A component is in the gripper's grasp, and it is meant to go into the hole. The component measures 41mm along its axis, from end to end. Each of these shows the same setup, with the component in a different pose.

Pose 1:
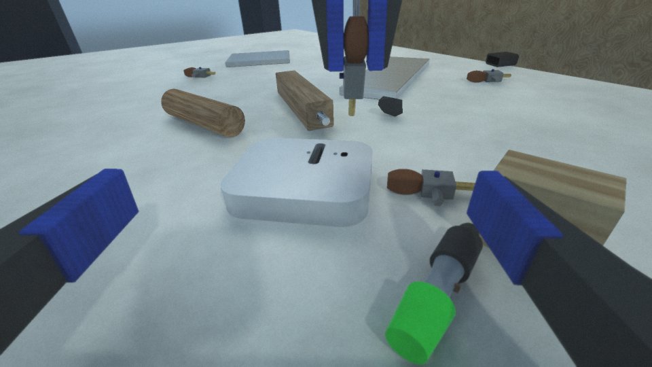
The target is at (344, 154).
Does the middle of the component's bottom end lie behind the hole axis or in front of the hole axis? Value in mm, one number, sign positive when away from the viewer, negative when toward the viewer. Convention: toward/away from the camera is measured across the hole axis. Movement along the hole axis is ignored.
-0.4

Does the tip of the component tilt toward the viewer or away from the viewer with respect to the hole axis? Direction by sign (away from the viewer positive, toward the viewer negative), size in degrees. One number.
6
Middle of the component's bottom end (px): (351, 114)

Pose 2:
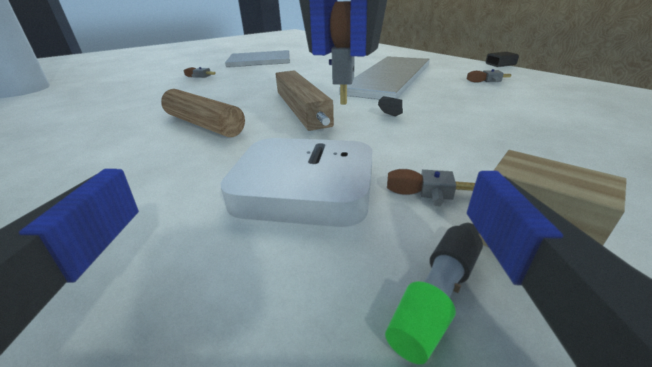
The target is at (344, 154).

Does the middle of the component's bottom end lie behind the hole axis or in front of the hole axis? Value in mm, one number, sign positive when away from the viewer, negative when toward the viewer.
-0.1

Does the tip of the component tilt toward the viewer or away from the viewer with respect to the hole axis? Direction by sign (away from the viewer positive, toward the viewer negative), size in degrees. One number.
0
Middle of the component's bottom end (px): (343, 103)

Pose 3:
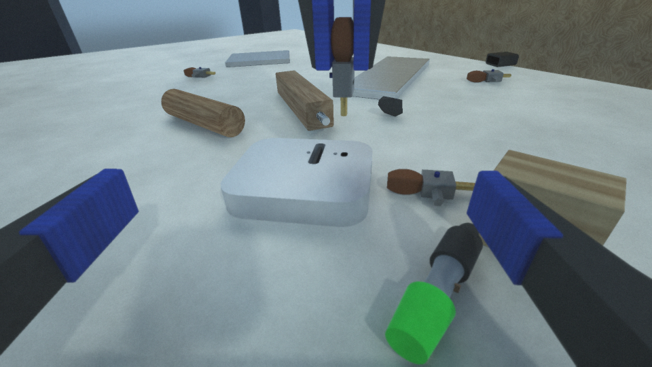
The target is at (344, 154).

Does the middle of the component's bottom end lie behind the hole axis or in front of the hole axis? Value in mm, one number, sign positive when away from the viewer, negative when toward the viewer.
0.0

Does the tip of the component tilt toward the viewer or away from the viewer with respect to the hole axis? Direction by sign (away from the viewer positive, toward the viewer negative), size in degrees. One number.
0
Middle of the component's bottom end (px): (343, 114)

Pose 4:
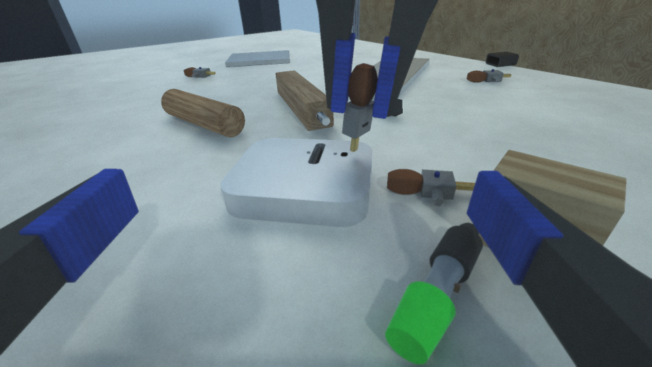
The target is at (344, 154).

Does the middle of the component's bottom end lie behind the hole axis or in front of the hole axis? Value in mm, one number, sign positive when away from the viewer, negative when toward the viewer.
-2.9

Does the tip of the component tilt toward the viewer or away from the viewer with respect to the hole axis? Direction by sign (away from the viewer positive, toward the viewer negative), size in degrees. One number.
4
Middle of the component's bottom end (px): (353, 149)

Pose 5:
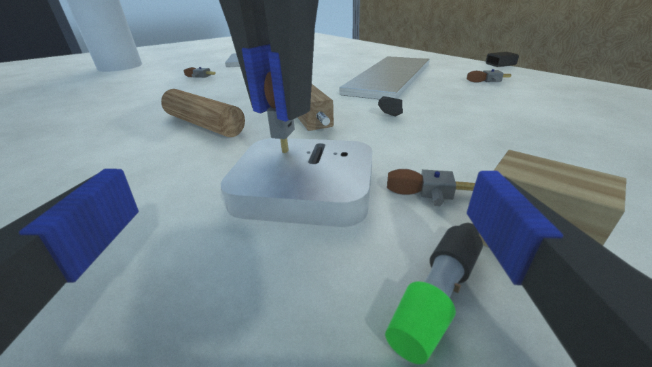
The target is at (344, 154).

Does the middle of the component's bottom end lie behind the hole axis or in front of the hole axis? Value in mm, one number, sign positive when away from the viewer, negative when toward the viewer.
7.6

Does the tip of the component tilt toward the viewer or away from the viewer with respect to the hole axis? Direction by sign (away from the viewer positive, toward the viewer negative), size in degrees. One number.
0
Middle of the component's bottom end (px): (285, 151)

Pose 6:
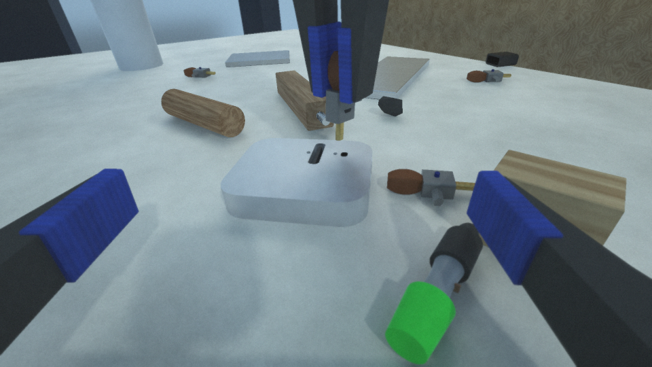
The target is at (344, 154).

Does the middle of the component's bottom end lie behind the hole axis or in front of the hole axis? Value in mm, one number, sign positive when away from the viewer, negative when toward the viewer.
0.3

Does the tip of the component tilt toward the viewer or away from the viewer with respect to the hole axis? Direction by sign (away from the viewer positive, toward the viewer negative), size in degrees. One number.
-4
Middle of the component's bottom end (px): (339, 139)

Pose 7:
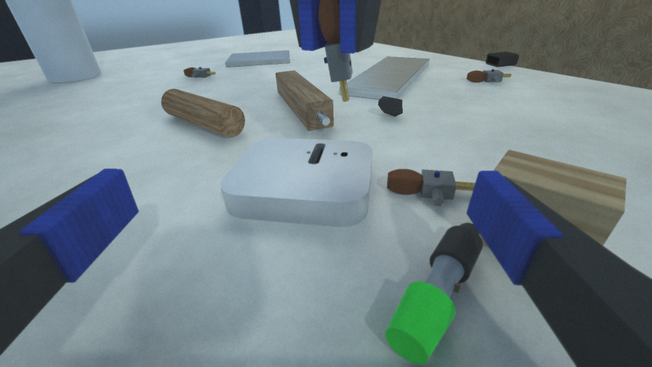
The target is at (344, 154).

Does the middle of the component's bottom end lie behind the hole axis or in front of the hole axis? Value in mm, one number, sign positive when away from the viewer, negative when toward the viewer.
-3.3

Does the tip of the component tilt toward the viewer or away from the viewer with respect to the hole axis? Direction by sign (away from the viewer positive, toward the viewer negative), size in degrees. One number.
-1
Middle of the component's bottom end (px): (346, 100)

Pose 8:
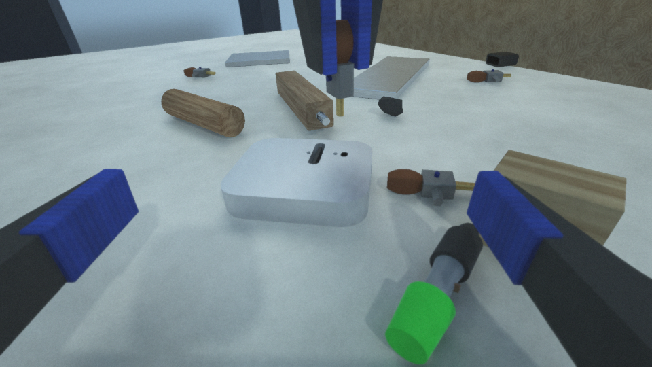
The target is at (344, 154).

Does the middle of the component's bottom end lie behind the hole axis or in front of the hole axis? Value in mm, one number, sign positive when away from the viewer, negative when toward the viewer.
2.8

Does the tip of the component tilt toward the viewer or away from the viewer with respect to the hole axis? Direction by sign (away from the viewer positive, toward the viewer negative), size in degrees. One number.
0
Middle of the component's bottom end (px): (340, 115)
